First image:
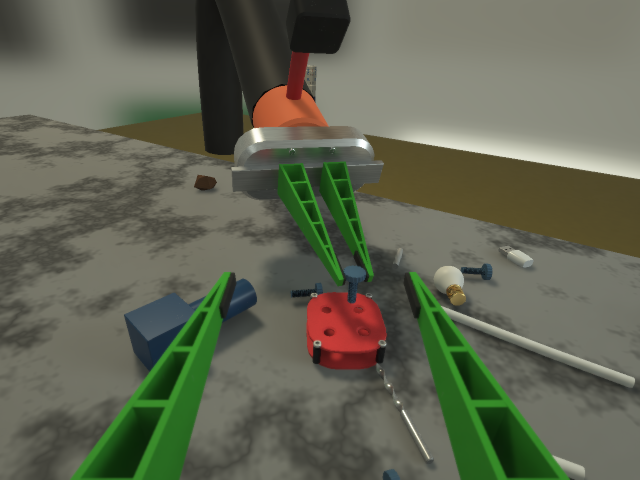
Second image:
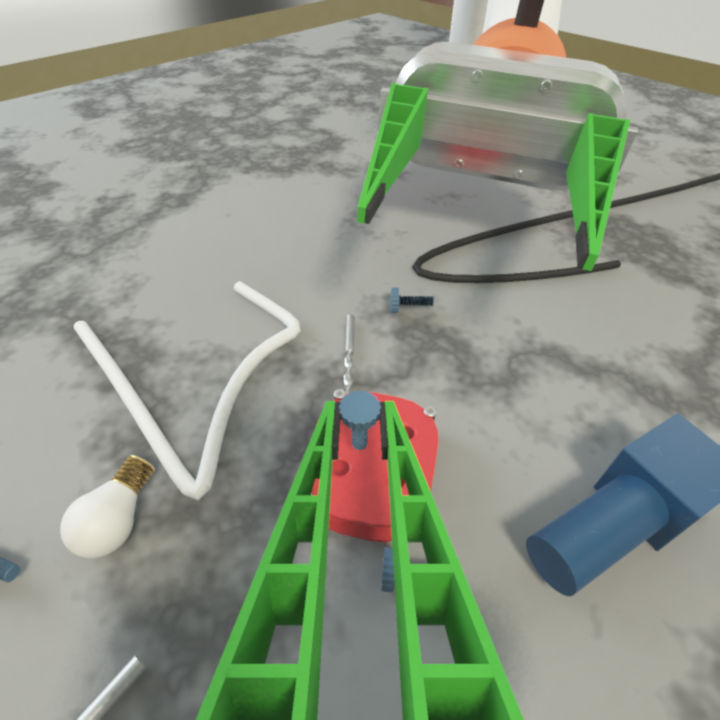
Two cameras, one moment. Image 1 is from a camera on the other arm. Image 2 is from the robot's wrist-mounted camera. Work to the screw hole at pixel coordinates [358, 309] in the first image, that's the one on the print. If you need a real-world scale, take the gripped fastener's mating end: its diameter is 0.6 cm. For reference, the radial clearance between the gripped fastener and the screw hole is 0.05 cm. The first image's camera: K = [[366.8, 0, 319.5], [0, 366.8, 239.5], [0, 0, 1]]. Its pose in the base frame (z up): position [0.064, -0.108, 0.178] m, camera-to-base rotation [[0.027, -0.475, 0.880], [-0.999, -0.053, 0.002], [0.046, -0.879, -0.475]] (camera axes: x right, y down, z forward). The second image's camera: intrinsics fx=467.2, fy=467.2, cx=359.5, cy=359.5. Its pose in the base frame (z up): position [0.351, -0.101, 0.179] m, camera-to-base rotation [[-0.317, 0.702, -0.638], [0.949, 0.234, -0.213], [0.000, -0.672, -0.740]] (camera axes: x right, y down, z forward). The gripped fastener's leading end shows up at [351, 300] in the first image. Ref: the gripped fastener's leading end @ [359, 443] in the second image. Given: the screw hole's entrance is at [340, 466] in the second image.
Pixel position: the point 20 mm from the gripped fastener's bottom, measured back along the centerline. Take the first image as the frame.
[354, 276]
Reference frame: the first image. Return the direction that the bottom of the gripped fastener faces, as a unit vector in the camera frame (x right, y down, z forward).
[-0.05, 0.88, 0.48]
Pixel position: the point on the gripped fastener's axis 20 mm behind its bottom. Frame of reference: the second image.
[359, 412]
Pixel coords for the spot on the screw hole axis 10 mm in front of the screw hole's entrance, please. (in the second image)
[339, 453]
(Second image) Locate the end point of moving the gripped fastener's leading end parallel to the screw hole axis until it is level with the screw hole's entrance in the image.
[359, 459]
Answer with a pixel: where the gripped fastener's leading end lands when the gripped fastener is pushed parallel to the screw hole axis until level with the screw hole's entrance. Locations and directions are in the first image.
[350, 313]
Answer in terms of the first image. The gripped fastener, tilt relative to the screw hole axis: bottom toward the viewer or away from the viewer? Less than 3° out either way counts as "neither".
neither
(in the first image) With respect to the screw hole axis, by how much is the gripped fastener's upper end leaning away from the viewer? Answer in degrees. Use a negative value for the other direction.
0
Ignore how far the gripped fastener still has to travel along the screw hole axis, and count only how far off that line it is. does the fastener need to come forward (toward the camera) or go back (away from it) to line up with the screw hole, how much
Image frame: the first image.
back, 6 mm
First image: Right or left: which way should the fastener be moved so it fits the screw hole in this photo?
right
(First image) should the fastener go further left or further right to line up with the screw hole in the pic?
further right
